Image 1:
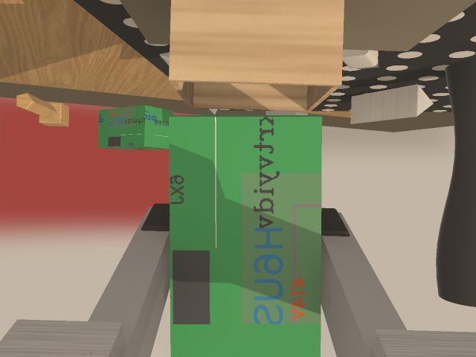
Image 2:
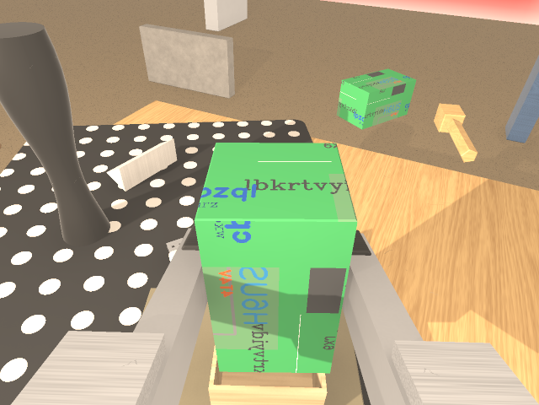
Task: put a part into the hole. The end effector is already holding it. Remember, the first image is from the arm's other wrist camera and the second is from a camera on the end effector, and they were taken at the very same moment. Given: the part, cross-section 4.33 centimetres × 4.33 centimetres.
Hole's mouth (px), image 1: [252, 98]
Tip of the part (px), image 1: [244, 122]
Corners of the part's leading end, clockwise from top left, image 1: [170, 115], [320, 115], [297, 128], [188, 128]
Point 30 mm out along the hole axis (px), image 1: [249, 188]
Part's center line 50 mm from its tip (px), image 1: [244, 270]
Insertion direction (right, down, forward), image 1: [0.03, -1.00, -0.01]
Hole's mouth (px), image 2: [268, 336]
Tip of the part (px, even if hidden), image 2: [274, 325]
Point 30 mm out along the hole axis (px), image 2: [270, 295]
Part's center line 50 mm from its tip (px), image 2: [275, 241]
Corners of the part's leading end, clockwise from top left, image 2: [231, 286], [318, 287], [328, 372], [220, 371]
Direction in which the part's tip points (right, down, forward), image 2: [0.00, 0.80, 0.60]
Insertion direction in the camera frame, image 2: [-0.03, 0.78, 0.62]
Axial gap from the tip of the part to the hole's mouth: 8 mm
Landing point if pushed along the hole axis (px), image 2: [274, 335]
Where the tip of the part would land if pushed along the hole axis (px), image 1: [244, 98]
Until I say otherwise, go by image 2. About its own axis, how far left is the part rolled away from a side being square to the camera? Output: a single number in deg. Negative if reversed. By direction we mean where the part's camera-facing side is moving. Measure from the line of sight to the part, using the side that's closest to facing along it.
0
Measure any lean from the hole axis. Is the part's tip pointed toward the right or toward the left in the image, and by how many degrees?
Toward the right, 2°
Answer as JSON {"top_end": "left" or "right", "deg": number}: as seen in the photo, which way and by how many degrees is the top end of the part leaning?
{"top_end": "left", "deg": 2}
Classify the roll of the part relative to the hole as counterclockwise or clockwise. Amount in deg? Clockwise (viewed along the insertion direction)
0°
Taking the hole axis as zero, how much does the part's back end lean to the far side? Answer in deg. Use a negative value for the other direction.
1
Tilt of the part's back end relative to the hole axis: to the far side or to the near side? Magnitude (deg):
Far side, 1°
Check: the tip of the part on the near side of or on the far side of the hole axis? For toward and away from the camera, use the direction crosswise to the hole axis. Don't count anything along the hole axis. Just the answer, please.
Far side
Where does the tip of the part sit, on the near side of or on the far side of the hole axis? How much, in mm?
Far side, 1 mm
